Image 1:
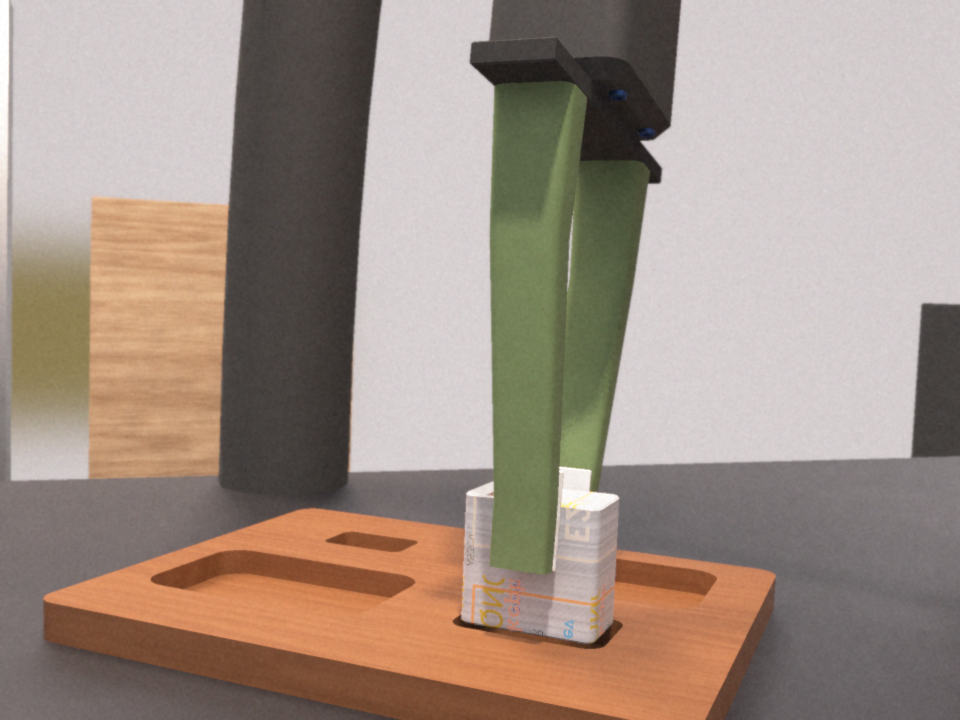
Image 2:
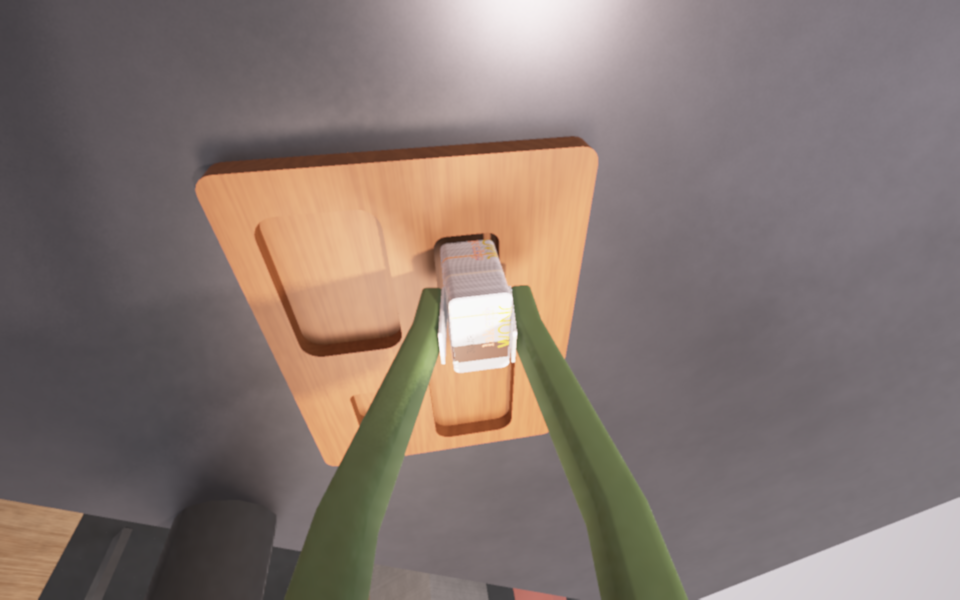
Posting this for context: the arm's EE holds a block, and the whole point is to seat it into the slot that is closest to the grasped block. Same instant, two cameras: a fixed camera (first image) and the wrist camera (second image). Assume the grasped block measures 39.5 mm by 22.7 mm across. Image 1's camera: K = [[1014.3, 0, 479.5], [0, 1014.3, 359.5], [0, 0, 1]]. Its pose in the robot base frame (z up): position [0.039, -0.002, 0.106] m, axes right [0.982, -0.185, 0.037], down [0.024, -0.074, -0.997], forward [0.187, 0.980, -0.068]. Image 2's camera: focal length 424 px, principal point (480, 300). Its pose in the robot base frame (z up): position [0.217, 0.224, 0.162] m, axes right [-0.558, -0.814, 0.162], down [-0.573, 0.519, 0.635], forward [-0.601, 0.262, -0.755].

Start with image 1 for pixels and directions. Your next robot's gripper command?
It's lined up and straight, so slide it straight in.

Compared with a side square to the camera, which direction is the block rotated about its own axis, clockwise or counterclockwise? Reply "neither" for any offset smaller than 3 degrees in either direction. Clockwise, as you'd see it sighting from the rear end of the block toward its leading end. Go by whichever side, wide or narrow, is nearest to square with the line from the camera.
clockwise
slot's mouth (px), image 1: (538, 622)
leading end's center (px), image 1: (537, 622)
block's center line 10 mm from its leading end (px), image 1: (538, 587)
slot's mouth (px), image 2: (468, 278)
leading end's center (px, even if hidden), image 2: (468, 278)
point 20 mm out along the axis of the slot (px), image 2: (474, 306)
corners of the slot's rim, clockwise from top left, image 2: (432, 238), (499, 231), (498, 311), (440, 318)
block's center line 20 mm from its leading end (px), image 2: (474, 307)
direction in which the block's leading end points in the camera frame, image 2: [-0.16, -0.63, 0.76]
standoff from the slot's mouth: 0.2 mm
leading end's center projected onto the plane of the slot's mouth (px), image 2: (468, 278)
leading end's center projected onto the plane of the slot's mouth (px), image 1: (537, 622)

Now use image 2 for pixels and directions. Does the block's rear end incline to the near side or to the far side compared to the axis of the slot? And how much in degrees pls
0 degrees
